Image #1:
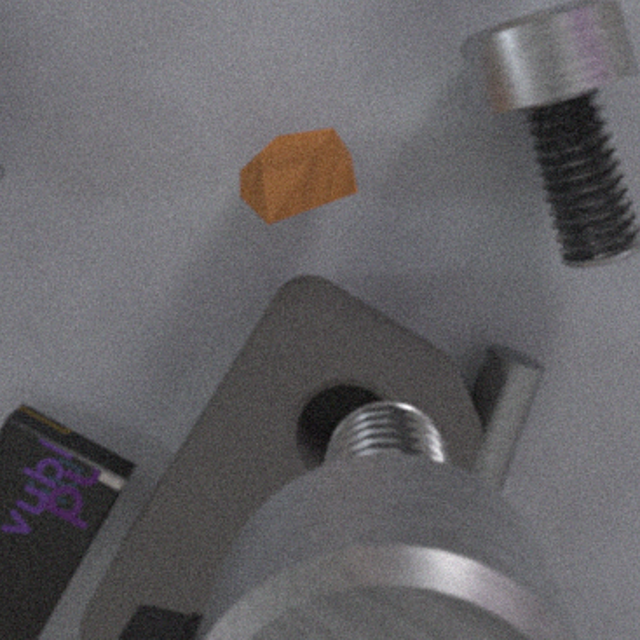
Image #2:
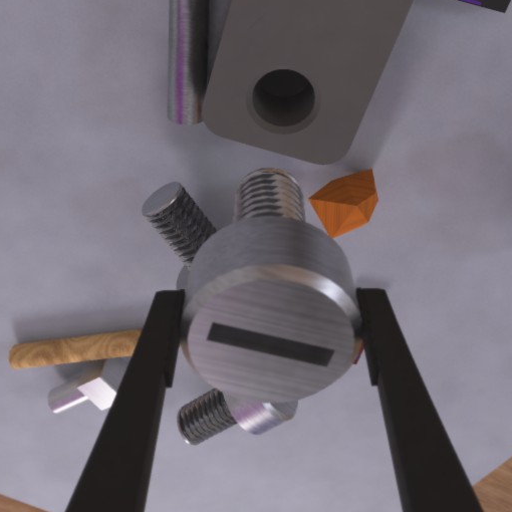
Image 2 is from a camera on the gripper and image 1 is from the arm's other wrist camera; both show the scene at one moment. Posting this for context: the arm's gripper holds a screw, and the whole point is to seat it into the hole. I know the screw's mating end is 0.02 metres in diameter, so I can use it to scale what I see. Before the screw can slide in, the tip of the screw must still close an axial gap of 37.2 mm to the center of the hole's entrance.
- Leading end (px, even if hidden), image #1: (387, 460)
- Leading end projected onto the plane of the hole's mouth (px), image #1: (378, 380)
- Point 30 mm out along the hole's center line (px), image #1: (344, 514)

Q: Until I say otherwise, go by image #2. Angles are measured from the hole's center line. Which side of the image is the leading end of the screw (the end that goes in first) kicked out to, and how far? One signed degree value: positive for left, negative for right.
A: 2°

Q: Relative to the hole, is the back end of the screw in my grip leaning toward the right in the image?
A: Yes
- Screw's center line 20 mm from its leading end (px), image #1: (387, 532)
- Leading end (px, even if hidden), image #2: (269, 195)

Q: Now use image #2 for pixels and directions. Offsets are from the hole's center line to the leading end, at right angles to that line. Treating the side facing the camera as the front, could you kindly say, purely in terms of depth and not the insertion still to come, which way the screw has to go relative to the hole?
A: Toward the front

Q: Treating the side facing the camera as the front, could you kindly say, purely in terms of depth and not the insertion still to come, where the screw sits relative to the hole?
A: Behind it
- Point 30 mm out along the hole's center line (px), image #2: (282, 143)
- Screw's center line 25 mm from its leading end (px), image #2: (269, 248)
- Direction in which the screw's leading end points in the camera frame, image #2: [0.00, -0.44, 0.90]
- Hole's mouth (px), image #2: (283, 101)

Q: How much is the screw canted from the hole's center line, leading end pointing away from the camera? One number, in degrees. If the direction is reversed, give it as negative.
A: 2

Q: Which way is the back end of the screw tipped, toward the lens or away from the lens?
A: Toward the lens
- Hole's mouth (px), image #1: (345, 439)
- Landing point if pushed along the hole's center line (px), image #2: (272, 136)
